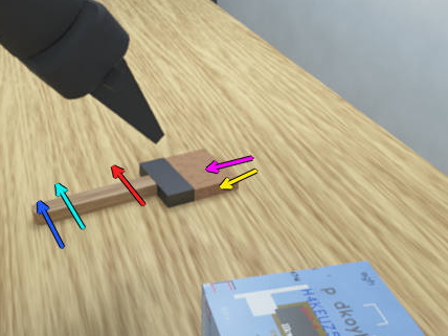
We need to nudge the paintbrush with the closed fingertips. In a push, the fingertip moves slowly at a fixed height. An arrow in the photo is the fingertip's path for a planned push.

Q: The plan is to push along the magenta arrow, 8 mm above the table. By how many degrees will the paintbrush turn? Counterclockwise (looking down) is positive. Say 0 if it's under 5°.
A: 0
